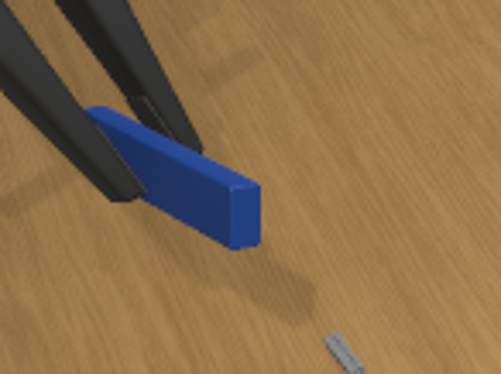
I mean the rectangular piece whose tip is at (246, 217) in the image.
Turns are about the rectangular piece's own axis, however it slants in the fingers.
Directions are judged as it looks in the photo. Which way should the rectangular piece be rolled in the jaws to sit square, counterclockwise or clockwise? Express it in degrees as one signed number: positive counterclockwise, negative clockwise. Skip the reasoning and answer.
+27
